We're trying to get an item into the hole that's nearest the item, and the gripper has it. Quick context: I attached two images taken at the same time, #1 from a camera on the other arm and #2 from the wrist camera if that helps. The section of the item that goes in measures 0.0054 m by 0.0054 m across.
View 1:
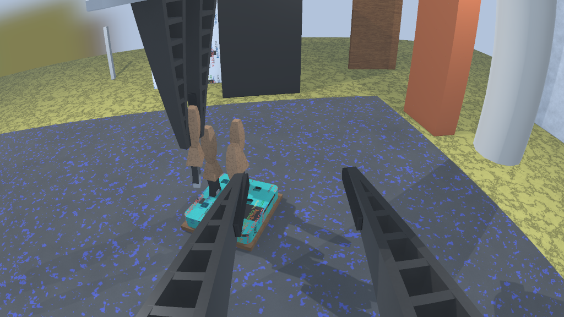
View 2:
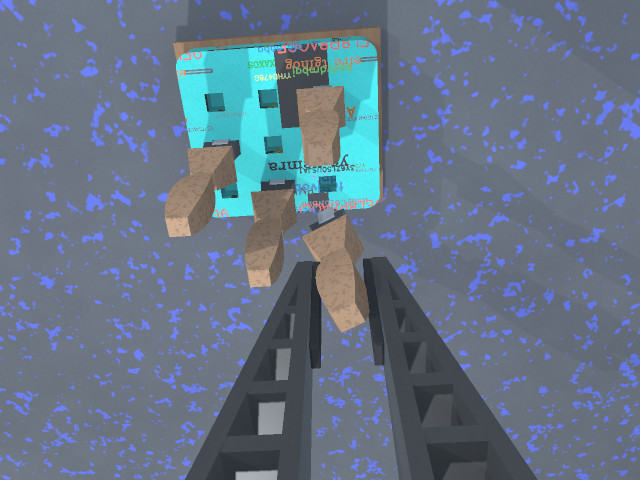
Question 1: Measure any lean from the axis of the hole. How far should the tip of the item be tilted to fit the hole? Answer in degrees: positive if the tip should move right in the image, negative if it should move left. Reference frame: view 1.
+4°
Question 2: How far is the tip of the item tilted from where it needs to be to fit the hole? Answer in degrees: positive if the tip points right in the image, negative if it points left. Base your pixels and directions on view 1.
-4°
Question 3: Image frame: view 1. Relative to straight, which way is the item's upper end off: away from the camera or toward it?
Its upper end is off toward the camera.
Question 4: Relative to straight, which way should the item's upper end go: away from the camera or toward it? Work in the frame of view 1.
Its upper end should go away from the camera.
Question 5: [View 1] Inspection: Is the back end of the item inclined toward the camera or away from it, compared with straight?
The back end is inclined 7° toward the camera.
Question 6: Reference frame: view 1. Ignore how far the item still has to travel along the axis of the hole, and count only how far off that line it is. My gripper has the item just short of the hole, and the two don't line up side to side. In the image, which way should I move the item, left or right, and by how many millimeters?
Right, 3.2 mm
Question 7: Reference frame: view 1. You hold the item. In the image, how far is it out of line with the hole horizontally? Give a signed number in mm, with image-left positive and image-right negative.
+3.2 mm
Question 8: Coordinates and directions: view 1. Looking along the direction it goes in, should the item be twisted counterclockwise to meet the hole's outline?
No.
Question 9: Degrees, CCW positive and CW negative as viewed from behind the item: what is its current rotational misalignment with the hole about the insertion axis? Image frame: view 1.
23°
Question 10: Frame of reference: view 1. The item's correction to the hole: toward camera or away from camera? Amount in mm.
Toward camera, 2.7 mm.
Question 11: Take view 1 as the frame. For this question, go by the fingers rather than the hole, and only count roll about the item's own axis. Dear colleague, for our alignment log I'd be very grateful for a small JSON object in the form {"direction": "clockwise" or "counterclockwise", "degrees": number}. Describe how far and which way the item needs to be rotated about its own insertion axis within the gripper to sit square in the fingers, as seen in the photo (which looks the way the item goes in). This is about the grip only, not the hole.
{"direction": "clockwise", "degrees": 23}
